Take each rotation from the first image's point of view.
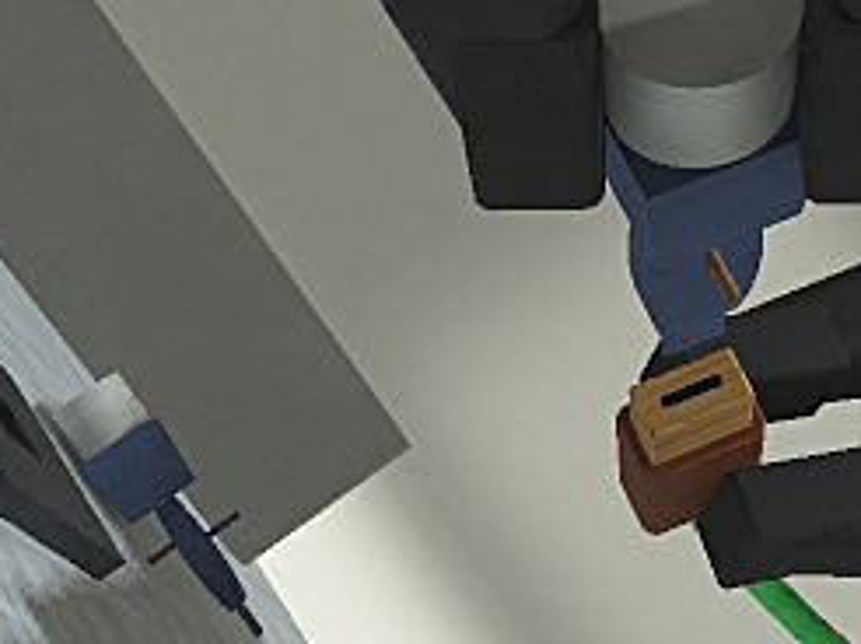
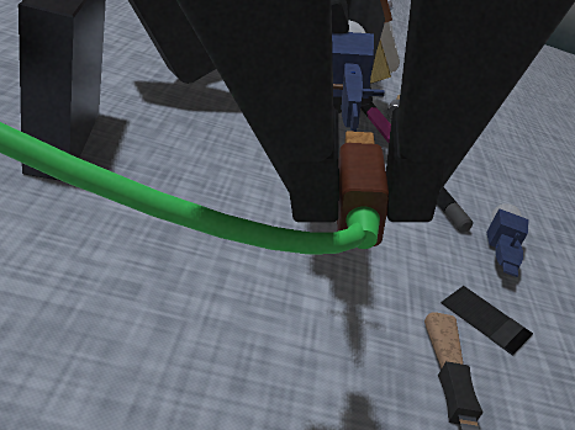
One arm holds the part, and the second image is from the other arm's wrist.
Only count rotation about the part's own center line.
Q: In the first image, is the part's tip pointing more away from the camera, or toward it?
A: away
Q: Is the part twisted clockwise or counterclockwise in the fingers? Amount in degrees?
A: counterclockwise, 23°
